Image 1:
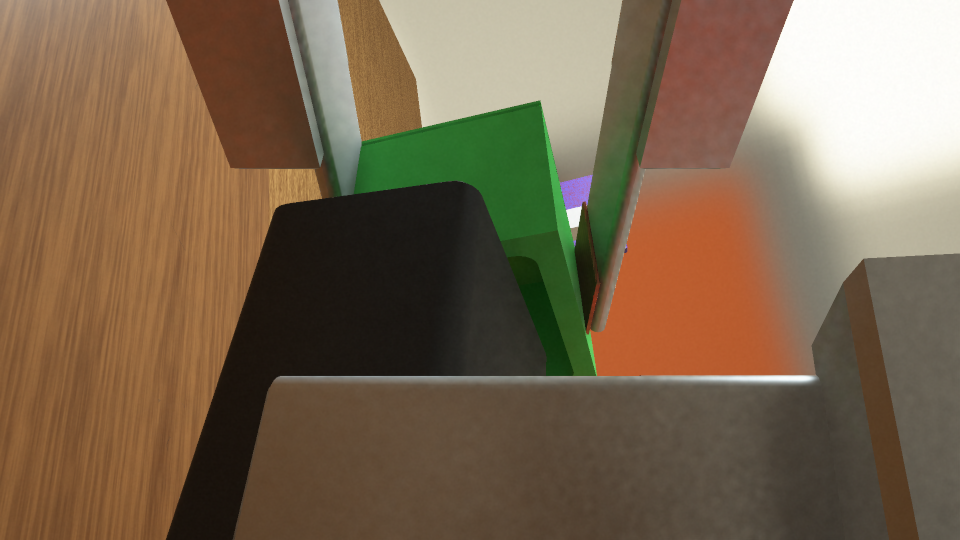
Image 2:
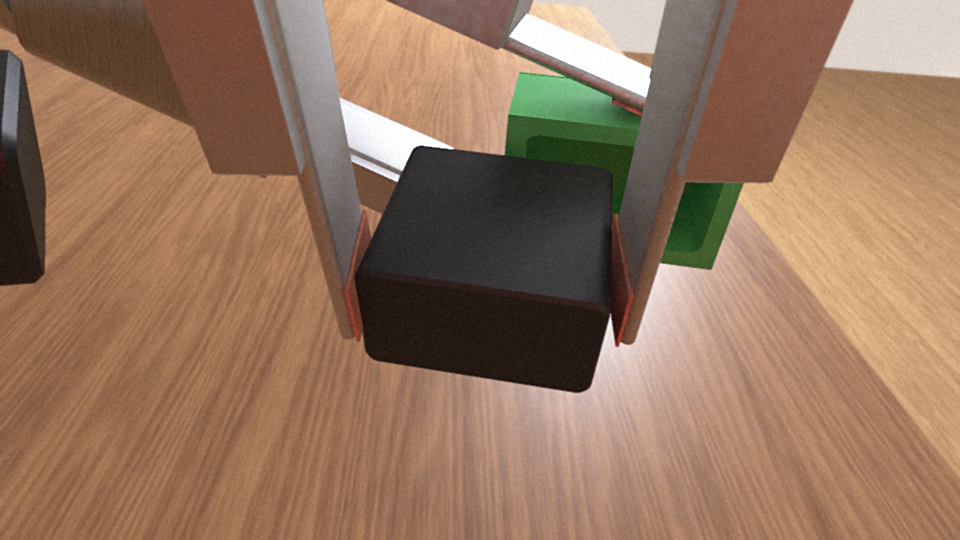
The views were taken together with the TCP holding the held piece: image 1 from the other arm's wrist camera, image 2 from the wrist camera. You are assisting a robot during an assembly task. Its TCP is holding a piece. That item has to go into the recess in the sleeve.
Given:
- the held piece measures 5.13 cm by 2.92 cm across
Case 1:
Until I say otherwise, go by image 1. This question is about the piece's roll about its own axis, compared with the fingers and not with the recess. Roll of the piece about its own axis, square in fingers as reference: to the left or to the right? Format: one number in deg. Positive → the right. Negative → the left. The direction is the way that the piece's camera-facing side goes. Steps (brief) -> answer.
Across its leading end, its midline runs from (353, 299) to (514, 285)
Square in the fingers, that would run from (355, 301) to (513, 283)
So it's rolled about 2° to the right
Final answer: 2

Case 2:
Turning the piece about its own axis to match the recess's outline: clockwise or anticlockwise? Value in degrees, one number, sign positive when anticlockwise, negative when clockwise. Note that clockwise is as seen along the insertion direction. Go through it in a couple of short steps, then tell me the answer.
Across its leading end, its midline runs from (353, 299) to (514, 285)
Matched to the recess, that would run from (353, 299) to (514, 285)
So it's rolled about 0°
Final answer: 0

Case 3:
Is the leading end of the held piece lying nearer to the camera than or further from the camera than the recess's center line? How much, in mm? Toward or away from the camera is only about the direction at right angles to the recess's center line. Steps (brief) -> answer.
Image 1: leading end at (431, 292), recess at (485, 337)
Image 2: leading end at (507, 200), recess at (615, 196)
Let g be the gap along the axis, d the offset away from image 1's camera, and s the offset to the right in image 1
s ≈ -9.5 mm
In image 1 it looks -7.6 mm out along the axis: 0.88 g + 0.47 d + 0.02 s = -7.6
In image 2 it looks -27.9 mm across the axis (right is positive): 0.87 d + 0.5 s = -27.9
Solving: g = 5.8 mm, d = -26.6 mm
Final answer: nearer, 26.6 mm

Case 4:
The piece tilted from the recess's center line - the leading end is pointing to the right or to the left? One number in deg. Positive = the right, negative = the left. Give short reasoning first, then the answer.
Leading end at (431, 292)
10 mm back along its center line: (423, 348)
If it were straight, that would be at (430, 348)
The difference has a component of 6.8 px to the left
At about 6.61 px/mm, that's 6.8 / 6.61 = 1.0 mm
Its rear end leans asin(1.0 / 10) = 6° that way, so its leading end points to the right
Final answer: 6

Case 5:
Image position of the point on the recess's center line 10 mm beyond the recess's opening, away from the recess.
(487, 383)

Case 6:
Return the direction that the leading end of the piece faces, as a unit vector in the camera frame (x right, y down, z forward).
[0.07, -0.83, 0.56]

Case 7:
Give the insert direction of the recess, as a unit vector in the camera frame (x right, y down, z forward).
[-0.03, -0.82, 0.56]

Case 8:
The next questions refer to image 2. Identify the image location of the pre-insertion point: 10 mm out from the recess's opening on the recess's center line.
(617, 217)

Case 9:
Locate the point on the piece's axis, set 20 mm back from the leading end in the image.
(496, 250)

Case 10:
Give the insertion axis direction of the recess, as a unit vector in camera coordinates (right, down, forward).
[0.14, -0.61, 0.78]

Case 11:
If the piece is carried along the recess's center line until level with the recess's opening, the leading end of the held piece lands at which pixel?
(510, 189)

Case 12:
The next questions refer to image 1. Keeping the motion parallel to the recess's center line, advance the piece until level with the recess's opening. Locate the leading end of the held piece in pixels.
(431, 263)
